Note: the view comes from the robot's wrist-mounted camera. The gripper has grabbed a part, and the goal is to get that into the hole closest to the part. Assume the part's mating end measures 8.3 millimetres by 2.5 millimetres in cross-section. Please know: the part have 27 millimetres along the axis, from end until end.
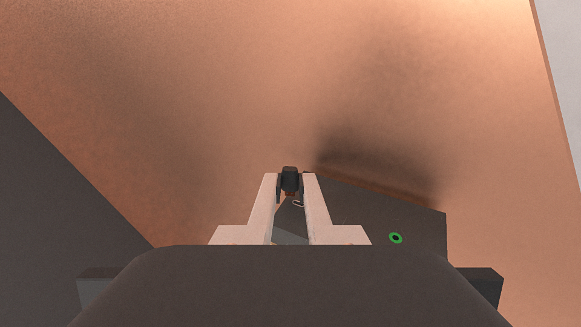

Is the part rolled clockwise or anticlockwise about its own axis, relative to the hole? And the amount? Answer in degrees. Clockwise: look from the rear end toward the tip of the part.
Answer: Can't tell exactly from this view: somewhere between 13° anticlockwise and 42° anticlockwise. I'd look again from closer, or from another side.

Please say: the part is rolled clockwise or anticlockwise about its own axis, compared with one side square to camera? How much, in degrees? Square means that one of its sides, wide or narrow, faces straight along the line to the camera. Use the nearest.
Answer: Can't tell exactly from this view: somewhere between 29° clockwise and 0°. A closer look or another angle would help.

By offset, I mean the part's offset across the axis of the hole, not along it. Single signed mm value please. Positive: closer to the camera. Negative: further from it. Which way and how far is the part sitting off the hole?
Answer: -5.9

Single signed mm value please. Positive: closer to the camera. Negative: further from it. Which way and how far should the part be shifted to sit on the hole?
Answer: 5.9

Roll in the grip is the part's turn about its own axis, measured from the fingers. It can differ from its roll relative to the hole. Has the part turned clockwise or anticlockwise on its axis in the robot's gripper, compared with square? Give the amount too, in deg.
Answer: Unclear from this view: somewhere between 19° clockwise and 10° anticlockwise. A closer look or another angle would help.
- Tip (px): (289,195)
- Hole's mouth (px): (298,203)
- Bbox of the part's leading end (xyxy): [284, 193, 295, 196]
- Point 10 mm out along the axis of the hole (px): (298,194)
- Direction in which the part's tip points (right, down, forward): [0.00, 0.80, 0.60]
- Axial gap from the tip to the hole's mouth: 2.7 mm
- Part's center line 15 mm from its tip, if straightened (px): (289,181)
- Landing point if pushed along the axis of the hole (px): (289,197)
